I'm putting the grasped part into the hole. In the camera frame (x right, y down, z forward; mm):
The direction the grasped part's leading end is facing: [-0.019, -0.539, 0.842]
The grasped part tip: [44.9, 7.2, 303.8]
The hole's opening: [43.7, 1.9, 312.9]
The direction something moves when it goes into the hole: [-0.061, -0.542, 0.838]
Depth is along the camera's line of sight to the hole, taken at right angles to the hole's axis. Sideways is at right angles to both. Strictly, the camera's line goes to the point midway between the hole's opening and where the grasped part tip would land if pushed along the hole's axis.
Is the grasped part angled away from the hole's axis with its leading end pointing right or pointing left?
right
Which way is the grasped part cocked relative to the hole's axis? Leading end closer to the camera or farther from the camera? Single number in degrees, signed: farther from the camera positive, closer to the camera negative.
1
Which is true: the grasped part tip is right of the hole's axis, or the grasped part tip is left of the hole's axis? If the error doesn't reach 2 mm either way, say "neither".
neither
